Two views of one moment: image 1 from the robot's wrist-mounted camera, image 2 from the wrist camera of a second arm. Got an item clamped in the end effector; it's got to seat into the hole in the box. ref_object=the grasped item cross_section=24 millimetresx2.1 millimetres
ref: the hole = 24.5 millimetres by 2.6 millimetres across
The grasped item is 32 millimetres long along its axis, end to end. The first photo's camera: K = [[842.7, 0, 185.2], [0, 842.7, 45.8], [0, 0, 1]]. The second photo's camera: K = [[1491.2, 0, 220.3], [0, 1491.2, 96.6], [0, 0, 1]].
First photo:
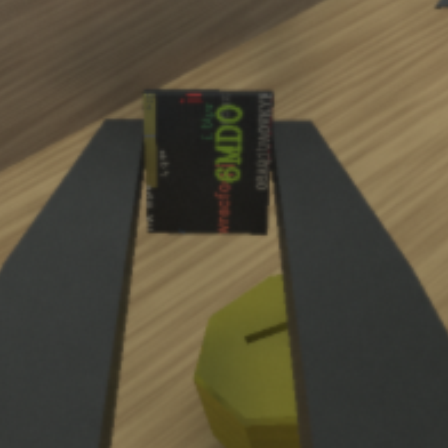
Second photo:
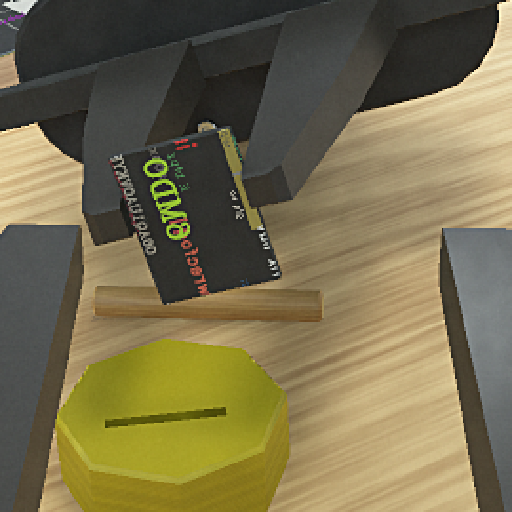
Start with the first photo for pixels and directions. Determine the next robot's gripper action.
Tilt the item's tail end 15° left and 7° farther from the camera, pivoting on its lower end. Roll it 13° counterclockwise, as seen from its tail end. Move the item 13 mm right and 2 mm farther from the camera. Then slide it straight in.
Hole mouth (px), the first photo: (299, 320)
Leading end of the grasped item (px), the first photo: (207, 231)
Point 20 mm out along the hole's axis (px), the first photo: (277, 244)
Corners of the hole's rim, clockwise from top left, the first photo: (244, 336), (350, 298), (355, 305), (247, 344)
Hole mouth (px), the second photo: (165, 417)
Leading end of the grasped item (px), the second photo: (222, 289)
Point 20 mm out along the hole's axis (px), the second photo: (158, 334)
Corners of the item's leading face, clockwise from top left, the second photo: (165, 299), (281, 274), (280, 279), (163, 305)
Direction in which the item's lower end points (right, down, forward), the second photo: [0.31, 0.90, 0.31]
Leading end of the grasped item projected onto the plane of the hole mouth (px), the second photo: (230, 409)
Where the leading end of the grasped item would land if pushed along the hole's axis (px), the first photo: (242, 343)
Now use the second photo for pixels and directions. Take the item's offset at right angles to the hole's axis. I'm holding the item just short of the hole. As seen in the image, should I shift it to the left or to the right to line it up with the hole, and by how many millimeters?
To the left, 13 mm
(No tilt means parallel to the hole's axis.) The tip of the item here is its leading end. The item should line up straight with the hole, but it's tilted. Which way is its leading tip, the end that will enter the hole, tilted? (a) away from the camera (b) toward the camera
b
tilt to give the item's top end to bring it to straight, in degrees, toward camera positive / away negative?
+8°
